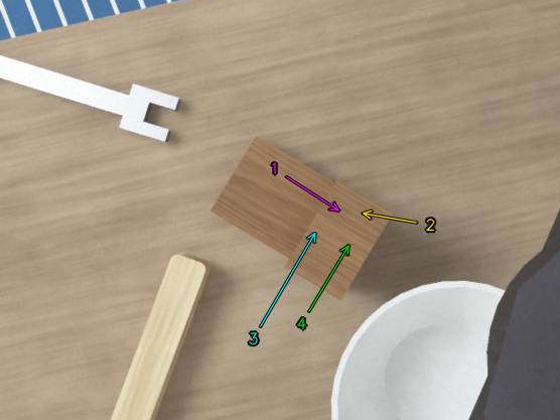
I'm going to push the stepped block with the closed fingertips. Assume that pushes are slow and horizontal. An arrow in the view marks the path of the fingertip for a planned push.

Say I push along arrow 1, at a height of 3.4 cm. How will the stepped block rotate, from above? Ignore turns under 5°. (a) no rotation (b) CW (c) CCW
b
